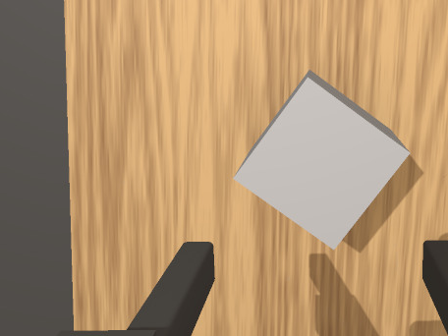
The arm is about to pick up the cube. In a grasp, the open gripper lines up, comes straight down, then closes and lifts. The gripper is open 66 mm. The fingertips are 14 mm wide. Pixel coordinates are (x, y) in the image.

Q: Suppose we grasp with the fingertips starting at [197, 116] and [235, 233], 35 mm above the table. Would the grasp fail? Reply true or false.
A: true
